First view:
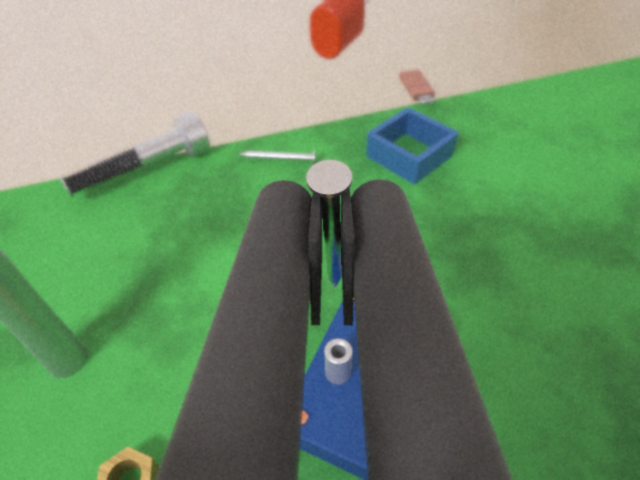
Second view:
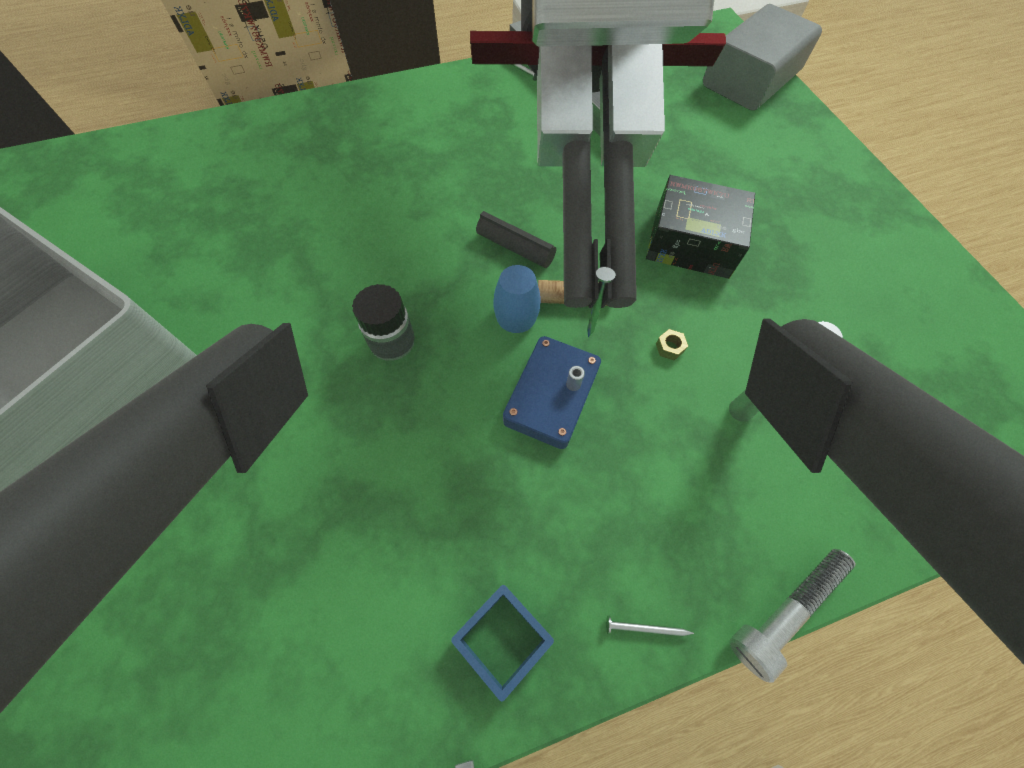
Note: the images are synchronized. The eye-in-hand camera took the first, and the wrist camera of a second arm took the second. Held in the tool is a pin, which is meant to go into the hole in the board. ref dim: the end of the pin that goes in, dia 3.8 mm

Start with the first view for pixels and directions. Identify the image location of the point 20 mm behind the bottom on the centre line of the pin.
(332, 243)
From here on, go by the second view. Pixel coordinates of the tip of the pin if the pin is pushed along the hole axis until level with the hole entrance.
(578, 370)
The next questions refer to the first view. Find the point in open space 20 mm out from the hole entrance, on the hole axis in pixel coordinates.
(338, 316)
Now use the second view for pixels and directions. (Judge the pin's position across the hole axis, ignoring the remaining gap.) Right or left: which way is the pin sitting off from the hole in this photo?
right
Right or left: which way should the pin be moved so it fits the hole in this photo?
left
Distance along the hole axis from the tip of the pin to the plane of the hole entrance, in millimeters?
36.0 mm
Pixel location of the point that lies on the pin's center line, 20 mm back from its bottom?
(596, 309)
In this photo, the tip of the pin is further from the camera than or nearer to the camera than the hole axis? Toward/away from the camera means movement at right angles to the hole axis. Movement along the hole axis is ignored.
further
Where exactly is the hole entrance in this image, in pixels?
(576, 372)
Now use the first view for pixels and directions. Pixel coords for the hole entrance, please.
(338, 350)
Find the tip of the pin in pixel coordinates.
(335, 286)
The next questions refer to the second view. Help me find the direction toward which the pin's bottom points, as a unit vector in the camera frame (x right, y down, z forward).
[-0.04, 0.56, 0.83]
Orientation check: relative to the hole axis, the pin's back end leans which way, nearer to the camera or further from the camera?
further
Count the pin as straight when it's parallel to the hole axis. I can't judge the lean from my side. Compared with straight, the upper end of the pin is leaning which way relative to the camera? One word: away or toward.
away
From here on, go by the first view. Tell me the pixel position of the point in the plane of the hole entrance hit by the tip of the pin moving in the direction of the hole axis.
(334, 353)
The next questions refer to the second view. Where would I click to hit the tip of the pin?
(588, 337)
